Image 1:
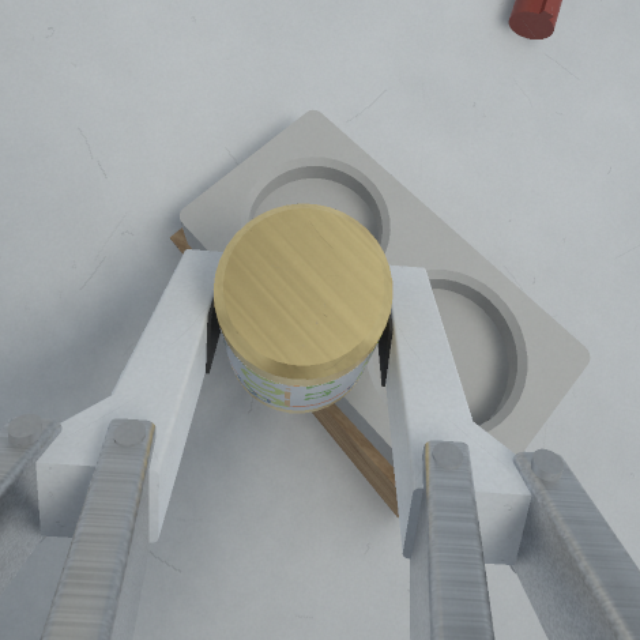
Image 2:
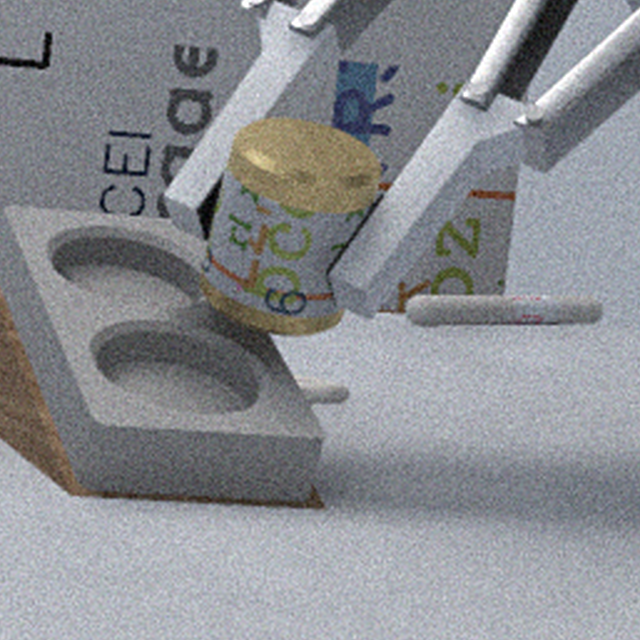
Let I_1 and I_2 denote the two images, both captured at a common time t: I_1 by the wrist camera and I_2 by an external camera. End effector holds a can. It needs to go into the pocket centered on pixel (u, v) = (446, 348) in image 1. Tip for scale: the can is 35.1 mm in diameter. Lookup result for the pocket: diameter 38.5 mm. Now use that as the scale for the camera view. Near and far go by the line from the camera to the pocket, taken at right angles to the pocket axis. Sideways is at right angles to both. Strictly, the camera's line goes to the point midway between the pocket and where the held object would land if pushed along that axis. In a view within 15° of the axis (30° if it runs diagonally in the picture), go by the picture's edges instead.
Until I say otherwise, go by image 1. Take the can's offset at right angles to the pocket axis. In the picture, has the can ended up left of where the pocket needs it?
Yes
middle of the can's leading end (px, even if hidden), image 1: (299, 337)
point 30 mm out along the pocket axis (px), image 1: (475, 315)
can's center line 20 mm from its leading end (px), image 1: (301, 314)
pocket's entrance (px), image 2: (130, 265)
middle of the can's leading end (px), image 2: (269, 304)
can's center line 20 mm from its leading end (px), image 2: (288, 229)
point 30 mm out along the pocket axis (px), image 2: (155, 156)
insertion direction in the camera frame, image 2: [-0.17, 0.90, 0.40]
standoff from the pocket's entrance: 6.5 mm
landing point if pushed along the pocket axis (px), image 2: (263, 327)
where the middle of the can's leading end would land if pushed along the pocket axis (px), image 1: (298, 344)
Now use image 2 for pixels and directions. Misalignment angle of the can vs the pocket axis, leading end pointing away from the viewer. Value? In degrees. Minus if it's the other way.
0.0
